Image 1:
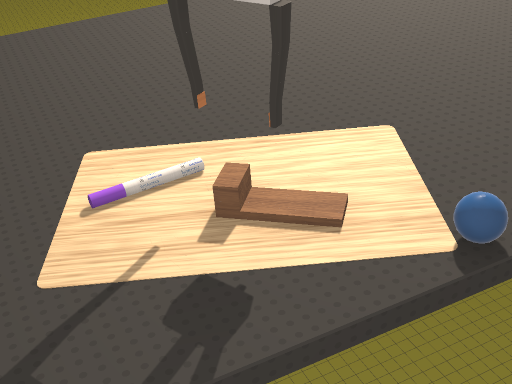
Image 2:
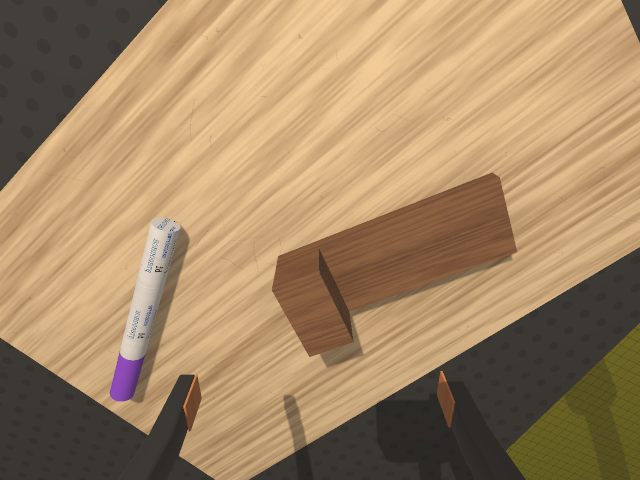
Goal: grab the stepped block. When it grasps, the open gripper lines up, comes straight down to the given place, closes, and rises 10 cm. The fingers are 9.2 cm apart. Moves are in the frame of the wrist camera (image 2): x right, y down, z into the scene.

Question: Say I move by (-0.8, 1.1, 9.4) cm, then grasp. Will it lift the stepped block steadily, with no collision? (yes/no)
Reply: no

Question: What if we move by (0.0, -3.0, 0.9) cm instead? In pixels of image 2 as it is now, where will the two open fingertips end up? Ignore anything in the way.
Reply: (206, 305) and (431, 302)
